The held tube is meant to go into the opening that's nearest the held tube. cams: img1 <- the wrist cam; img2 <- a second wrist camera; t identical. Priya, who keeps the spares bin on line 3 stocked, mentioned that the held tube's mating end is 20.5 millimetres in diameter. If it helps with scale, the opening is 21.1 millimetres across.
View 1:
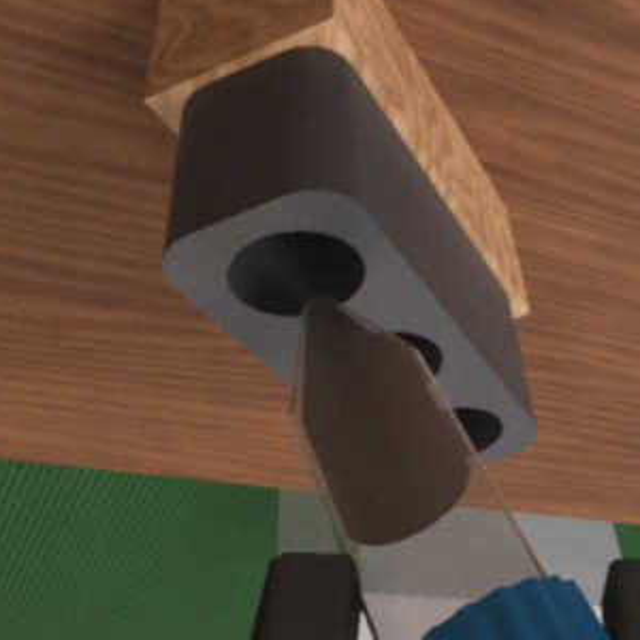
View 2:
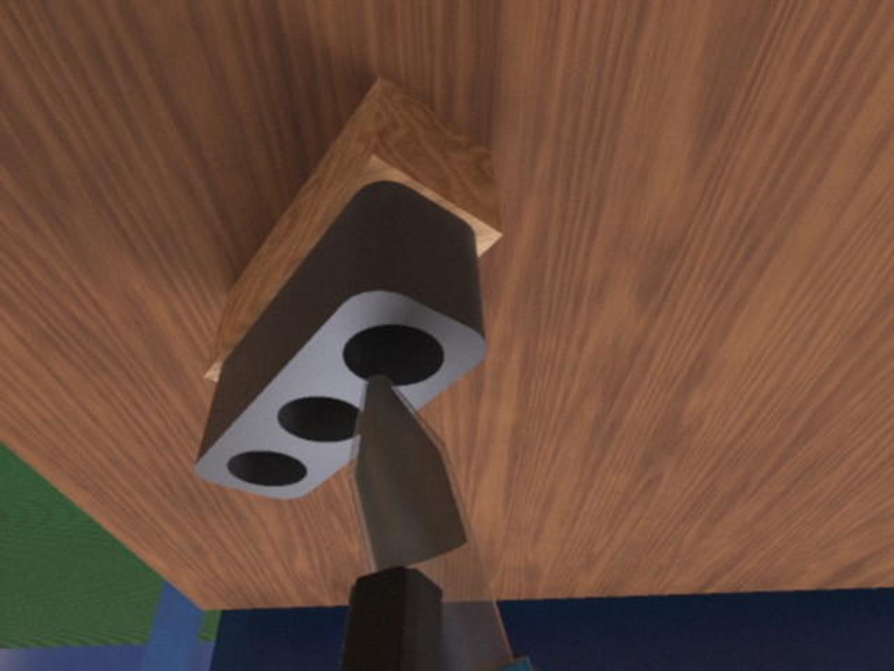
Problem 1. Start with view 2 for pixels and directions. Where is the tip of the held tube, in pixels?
[375, 380]

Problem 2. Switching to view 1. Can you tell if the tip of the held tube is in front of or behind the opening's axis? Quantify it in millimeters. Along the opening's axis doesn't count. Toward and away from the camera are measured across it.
Behind, 5.9 mm

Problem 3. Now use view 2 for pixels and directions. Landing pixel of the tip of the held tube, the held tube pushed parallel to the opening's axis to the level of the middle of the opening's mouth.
[376, 372]

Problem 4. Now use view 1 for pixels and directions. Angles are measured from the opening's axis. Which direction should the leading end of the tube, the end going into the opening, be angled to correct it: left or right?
right

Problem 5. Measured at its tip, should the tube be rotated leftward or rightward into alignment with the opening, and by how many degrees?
Rightward, 17°

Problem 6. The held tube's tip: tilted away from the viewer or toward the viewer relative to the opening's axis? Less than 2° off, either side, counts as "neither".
Away

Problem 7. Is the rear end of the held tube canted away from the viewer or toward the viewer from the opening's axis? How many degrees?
Toward, 10°

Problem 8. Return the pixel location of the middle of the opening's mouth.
[297, 275]

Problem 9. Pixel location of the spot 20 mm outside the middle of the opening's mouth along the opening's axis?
[298, 391]

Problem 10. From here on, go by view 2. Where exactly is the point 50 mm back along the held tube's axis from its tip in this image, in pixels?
[443, 632]

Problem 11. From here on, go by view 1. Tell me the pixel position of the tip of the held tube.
[318, 308]

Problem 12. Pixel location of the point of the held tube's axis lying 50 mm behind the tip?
[453, 592]

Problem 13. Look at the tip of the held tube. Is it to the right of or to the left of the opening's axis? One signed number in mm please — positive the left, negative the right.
-3.2

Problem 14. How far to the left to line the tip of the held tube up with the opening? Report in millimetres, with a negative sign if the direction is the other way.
3.2

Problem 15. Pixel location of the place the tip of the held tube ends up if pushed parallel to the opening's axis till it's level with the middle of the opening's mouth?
[318, 297]

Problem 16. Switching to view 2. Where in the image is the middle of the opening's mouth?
[393, 357]

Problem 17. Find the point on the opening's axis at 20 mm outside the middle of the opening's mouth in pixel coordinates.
[390, 442]

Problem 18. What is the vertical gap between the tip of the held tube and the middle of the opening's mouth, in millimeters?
1.9 mm
